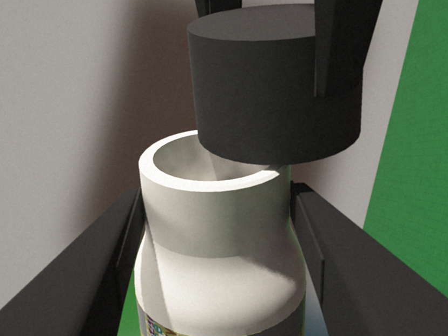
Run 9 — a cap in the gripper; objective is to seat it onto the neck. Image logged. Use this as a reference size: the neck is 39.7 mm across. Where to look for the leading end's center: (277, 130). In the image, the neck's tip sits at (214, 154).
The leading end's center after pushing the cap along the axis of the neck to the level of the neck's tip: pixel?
(277, 137)

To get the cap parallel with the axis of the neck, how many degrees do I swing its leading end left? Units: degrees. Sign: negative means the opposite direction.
2

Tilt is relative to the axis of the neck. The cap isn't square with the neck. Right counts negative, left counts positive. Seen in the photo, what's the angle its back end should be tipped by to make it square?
-2°

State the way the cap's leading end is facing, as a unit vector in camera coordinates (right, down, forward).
[0.09, 0.90, 0.42]

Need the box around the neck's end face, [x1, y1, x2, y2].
[142, 128, 287, 186]

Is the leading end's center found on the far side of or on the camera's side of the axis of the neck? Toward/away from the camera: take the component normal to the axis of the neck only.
far side

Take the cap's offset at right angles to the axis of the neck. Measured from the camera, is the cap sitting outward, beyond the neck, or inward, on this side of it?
Outward

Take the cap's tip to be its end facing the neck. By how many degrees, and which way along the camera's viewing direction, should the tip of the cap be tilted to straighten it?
2° toward the camera

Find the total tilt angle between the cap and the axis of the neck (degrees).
3°
